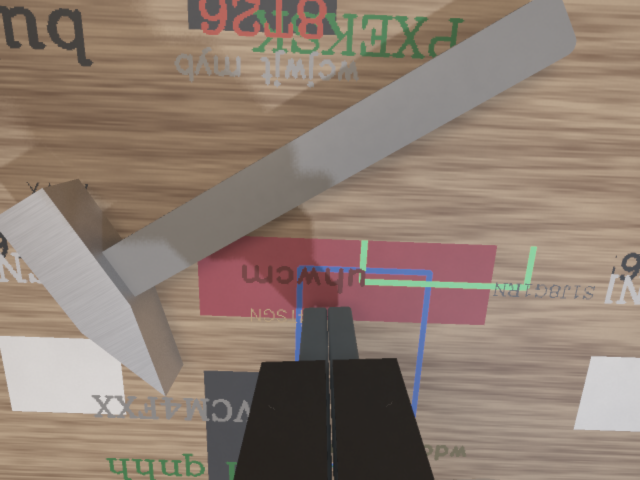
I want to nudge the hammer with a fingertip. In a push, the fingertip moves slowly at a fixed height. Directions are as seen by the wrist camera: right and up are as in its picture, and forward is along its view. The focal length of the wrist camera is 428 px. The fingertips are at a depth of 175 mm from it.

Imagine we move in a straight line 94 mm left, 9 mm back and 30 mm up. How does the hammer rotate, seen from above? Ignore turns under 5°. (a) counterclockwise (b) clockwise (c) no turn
a

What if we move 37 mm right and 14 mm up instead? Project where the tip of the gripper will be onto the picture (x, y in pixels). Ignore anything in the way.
[418, 283]

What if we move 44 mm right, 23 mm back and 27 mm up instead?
[452, 256]

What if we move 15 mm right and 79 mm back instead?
[400, 383]

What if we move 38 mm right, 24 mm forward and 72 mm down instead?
[408, 463]

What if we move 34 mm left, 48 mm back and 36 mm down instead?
[214, 471]
